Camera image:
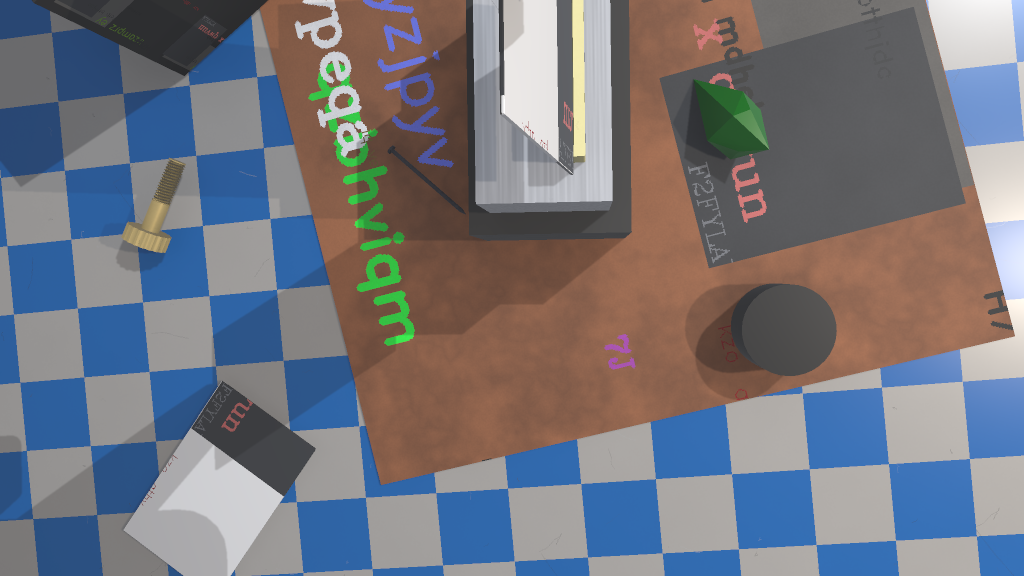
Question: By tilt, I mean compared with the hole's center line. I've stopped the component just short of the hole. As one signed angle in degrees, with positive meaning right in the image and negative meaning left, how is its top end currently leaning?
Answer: -7°
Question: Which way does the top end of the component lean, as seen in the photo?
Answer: Left
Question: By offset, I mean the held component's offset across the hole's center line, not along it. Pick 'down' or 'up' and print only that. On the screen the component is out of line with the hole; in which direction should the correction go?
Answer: up
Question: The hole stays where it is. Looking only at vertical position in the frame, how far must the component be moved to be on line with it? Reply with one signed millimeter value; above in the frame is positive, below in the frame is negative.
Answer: +10.7 mm
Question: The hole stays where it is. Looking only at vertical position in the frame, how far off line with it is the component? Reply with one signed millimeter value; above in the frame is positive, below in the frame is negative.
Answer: -10.7 mm
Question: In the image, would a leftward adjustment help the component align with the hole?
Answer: Yes
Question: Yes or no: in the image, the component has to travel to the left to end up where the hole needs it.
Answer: Yes
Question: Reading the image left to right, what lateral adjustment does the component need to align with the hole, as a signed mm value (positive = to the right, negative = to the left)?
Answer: -0.6 mm
